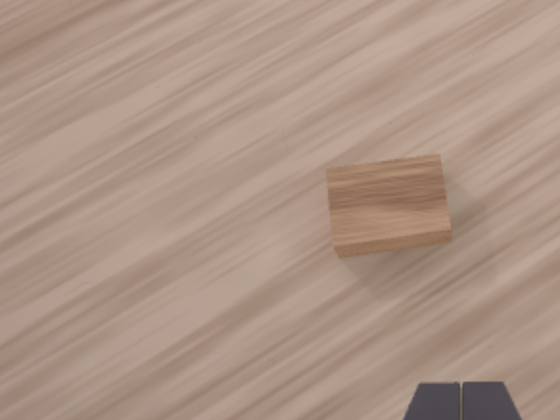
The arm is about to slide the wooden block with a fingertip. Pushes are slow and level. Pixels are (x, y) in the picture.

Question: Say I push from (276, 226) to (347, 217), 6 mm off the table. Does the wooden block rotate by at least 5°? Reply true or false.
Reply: false
